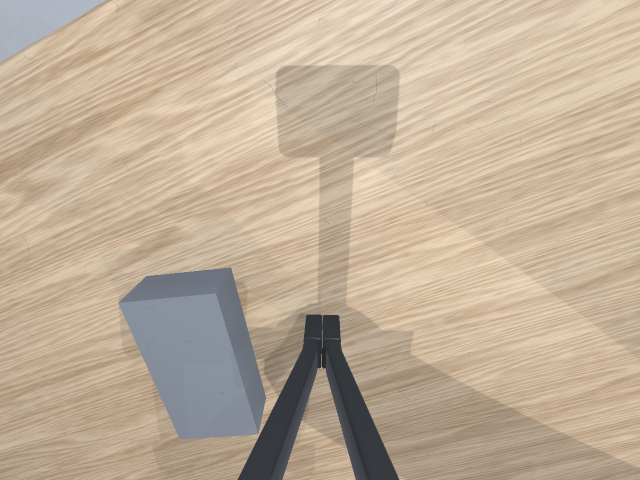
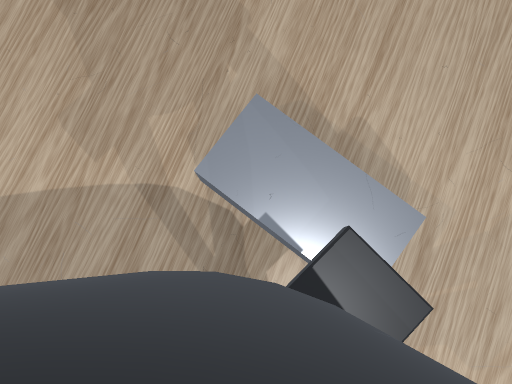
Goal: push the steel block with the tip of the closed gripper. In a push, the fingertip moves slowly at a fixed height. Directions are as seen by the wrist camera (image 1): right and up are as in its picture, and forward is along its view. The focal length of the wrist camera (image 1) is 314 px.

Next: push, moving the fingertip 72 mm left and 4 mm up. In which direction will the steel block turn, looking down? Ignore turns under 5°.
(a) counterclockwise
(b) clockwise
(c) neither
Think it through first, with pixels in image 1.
The push goes from [322, 328] to [189, 320].
In image 1, it goes mostly left.
The center of mass is at [204, 358].
The push's line passes above the center of mass.
Pushing left, above the center of mass, turns it counterclockwise.
Answer: a

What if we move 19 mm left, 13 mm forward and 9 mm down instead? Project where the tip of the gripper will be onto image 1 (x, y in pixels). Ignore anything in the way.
[289, 337]

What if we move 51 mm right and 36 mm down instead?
[415, 394]

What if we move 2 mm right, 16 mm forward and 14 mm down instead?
[325, 344]

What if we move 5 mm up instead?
[322, 320]

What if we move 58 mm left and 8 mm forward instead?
[221, 325]

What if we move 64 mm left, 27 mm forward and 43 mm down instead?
[220, 384]
